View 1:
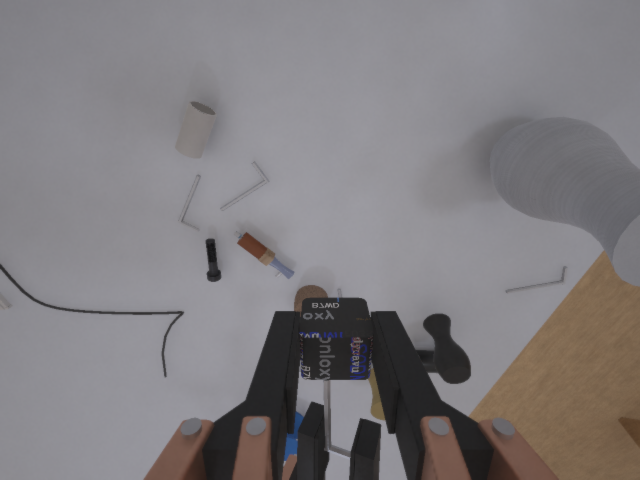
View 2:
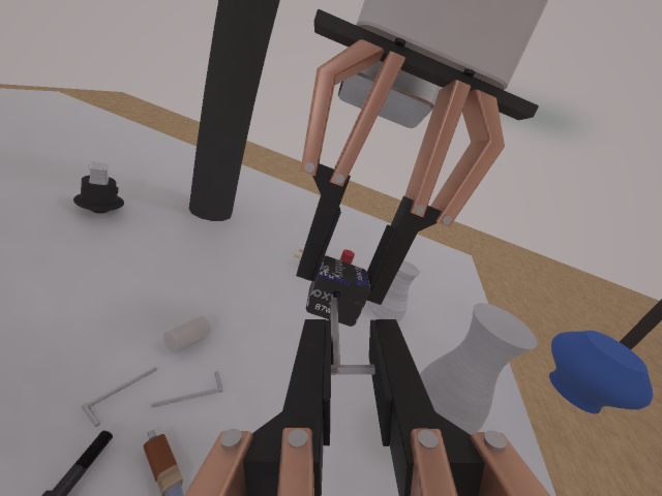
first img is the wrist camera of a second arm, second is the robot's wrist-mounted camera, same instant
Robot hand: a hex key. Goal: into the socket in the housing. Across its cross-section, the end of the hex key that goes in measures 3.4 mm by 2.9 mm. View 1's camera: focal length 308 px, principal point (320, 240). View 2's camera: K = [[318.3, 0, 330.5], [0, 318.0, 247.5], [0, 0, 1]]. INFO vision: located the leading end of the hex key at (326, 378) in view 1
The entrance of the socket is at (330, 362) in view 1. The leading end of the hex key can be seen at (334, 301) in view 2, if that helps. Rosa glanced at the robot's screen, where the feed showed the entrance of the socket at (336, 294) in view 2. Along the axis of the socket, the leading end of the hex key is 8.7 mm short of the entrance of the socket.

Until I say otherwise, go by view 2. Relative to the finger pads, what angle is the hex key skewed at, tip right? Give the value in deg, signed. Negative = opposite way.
-0.9
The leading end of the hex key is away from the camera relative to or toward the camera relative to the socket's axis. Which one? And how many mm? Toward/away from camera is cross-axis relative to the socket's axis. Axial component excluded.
toward, 1.1 mm
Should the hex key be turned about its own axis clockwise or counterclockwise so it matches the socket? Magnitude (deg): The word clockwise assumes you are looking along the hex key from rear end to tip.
Hard to tell from this view: probably between 26.0° clockwise and 13.0° counterclockwise. A closer look or another angle would help.
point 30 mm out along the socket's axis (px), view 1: (329, 410)
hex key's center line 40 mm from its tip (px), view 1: (327, 438)
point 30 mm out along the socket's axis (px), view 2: (336, 328)
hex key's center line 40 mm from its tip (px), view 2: (335, 356)
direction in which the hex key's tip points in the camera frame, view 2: [-0.01, -0.35, 0.94]
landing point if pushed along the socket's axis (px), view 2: (334, 292)
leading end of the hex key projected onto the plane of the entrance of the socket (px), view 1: (326, 363)
